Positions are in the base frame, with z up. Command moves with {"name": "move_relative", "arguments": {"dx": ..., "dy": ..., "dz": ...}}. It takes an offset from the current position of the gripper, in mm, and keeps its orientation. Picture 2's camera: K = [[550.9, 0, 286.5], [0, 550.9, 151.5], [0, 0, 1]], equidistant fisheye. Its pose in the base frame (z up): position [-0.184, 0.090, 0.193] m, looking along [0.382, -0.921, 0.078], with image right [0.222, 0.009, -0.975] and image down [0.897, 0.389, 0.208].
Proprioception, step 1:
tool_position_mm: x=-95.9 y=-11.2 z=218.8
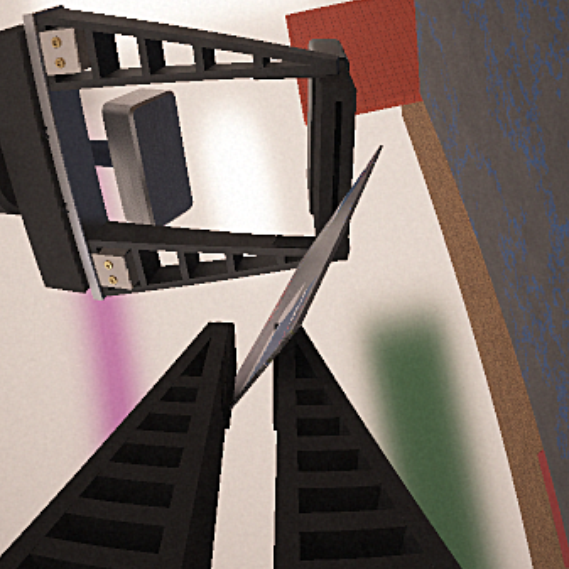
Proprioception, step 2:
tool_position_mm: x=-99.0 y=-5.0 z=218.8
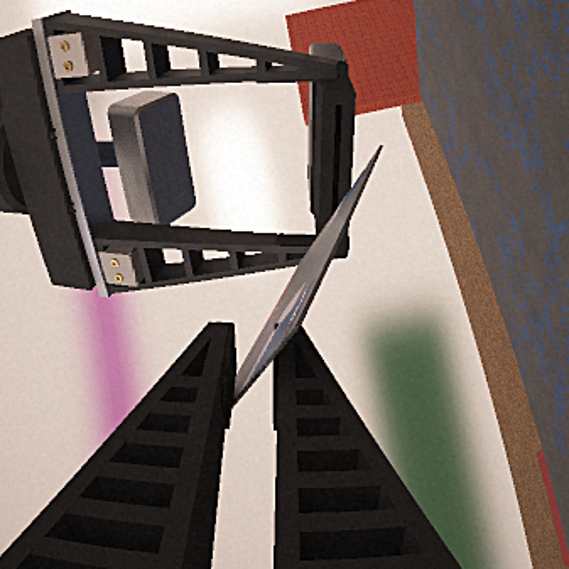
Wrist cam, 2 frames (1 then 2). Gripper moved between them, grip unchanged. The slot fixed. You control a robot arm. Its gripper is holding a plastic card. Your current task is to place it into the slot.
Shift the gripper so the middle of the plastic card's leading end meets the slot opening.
{"name": "move_relative", "arguments": {"dx": -3.8, "dy": -12.6, "dz": -0.9}}
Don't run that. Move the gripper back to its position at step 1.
{"name": "move_relative", "arguments": {"dx": 3.1, "dy": -6.2, "dz": 0.0}}
